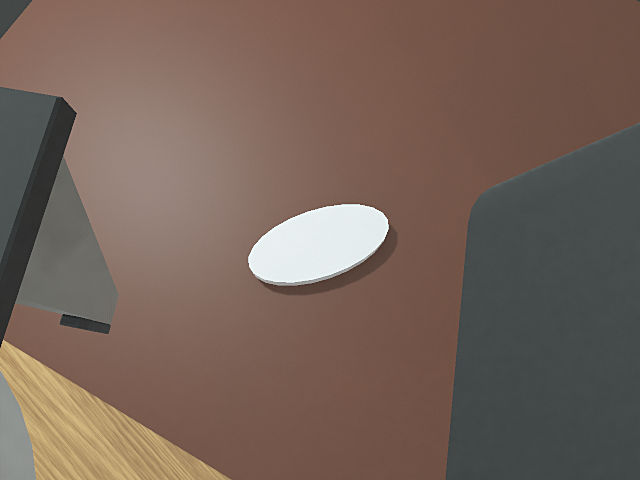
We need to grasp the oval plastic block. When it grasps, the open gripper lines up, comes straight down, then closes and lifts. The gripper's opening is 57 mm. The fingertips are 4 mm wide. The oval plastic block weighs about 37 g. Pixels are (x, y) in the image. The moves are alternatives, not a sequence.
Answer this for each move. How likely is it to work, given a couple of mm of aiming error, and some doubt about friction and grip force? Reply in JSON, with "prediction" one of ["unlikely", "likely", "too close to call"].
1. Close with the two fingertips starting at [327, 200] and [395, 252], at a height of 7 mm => {"prediction": "too close to call"}
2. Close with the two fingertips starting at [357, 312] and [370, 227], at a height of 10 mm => {"prediction": "unlikely"}
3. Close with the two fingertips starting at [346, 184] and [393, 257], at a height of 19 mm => {"prediction": "unlikely"}
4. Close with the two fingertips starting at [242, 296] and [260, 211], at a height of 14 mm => {"prediction": "unlikely"}
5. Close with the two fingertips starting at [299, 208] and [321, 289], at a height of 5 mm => {"prediction": "likely"}
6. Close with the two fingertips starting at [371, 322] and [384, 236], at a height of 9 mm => {"prediction": "unlikely"}
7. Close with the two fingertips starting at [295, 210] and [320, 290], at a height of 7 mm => {"prediction": "likely"}
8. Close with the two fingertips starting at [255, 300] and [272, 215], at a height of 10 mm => {"prediction": "unlikely"}
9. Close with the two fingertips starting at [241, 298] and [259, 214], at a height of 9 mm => {"prediction": "unlikely"}
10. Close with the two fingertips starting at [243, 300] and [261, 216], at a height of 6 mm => {"prediction": "unlikely"}
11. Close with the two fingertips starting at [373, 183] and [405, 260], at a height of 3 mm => {"prediction": "unlikely"}
